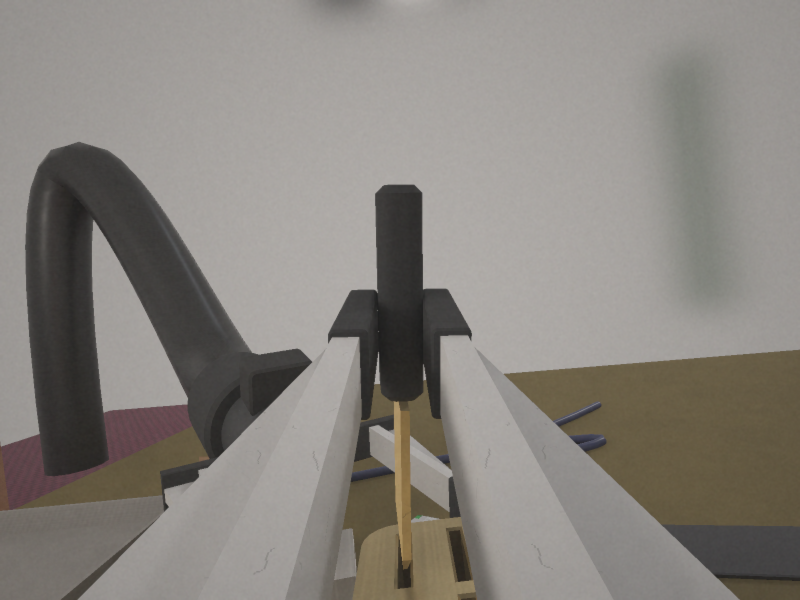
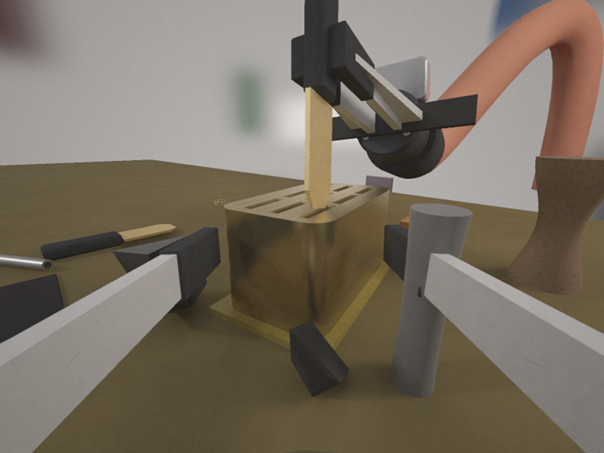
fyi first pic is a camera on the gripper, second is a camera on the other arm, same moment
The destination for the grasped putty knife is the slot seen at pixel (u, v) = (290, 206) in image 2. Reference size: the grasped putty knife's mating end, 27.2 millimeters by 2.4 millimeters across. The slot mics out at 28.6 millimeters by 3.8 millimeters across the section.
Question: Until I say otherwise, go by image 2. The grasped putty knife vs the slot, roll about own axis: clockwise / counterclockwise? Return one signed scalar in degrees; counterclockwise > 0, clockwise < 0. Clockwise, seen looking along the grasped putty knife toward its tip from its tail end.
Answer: 4
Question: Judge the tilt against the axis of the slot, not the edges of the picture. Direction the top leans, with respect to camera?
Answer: Away from the camera.
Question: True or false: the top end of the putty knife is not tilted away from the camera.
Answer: False
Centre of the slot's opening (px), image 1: (458, 551)
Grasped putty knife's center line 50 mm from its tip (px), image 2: (320, 101)
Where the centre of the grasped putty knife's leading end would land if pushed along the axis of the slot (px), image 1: (403, 556)
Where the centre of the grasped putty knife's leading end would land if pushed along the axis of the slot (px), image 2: (318, 211)
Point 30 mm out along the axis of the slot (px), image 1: (446, 452)
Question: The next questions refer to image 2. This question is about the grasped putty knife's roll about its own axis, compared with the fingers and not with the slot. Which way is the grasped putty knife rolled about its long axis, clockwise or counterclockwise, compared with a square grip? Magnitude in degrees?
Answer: Counterclockwise, 4°
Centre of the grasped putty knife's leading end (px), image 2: (318, 208)
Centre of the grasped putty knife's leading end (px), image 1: (403, 551)
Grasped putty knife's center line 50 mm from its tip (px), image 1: (400, 395)
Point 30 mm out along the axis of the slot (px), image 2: (290, 146)
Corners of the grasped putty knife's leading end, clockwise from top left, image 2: (310, 208), (322, 207), (324, 207), (313, 208)
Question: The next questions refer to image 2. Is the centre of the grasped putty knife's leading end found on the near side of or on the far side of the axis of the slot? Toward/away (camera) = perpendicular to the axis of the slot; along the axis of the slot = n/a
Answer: Near side
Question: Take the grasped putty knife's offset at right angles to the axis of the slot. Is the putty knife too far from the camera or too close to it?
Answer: Too close to the camera, by 9.1 mm.
